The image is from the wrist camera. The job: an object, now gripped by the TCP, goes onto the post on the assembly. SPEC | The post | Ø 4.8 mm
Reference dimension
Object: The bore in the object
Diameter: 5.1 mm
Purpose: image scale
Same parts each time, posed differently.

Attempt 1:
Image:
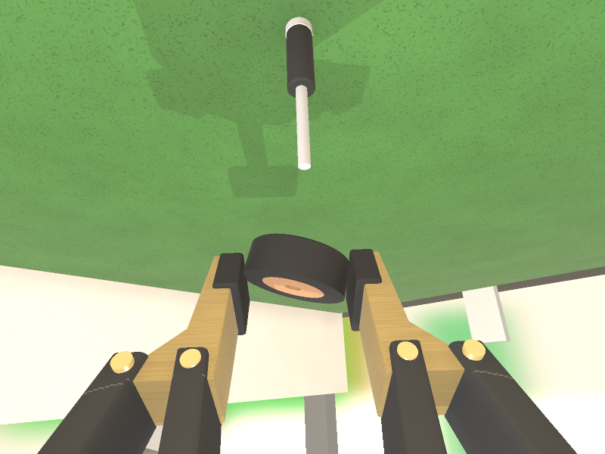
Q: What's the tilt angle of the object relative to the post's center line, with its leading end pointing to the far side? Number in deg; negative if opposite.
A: 1

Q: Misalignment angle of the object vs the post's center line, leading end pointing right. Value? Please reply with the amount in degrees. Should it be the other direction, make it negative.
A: 15

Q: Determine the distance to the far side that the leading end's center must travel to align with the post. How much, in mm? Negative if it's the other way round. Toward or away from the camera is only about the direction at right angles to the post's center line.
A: -0.2

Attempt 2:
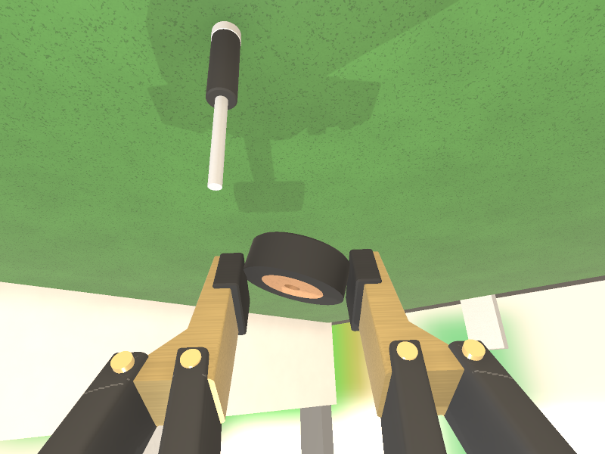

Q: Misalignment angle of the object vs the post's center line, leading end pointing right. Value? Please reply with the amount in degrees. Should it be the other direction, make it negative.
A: 17

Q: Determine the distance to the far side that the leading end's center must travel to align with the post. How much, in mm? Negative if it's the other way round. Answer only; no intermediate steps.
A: -6.8
